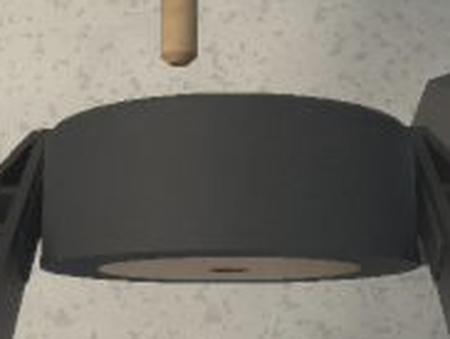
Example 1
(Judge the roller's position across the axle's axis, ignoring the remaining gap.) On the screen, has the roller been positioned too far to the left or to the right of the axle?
It has been positioned too far to the right.
